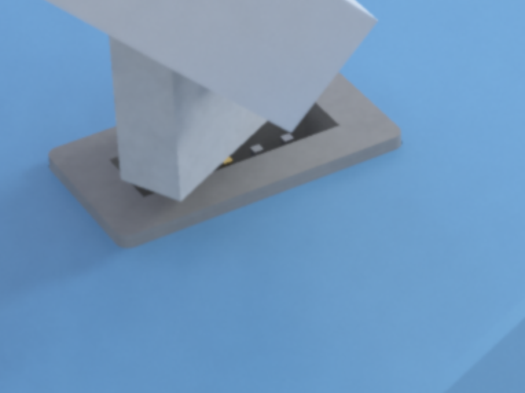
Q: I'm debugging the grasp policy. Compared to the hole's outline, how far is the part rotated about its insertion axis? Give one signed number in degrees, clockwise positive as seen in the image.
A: -28°
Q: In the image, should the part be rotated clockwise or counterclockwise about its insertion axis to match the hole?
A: clockwise
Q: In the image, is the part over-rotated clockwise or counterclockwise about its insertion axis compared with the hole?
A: counterclockwise
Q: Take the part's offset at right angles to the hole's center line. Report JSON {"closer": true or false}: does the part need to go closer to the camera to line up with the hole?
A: {"closer": false}
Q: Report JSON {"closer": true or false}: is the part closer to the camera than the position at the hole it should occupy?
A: {"closer": true}
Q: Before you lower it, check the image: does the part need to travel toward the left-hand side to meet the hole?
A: No
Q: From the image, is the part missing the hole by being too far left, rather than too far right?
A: Yes
